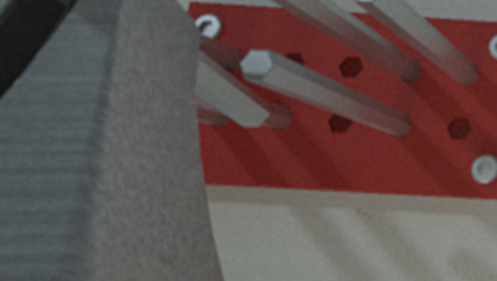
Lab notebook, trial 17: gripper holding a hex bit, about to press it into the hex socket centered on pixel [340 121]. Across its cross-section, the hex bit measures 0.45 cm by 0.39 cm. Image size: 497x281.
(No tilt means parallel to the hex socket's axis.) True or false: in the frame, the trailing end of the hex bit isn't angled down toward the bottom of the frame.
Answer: True
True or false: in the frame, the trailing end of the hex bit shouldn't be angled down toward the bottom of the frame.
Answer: False
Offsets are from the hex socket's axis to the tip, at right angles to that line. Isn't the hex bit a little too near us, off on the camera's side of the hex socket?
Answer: Yes
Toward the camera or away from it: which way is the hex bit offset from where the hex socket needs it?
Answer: Toward
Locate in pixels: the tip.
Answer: (255,114)
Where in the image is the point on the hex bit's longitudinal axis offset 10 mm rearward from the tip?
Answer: (226,93)
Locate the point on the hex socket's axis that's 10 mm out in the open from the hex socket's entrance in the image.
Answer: (320,114)
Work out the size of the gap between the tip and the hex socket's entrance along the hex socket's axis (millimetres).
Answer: 38.3
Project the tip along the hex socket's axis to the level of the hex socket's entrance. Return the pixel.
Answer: (345,141)
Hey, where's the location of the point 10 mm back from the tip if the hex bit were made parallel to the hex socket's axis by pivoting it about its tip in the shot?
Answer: (222,104)
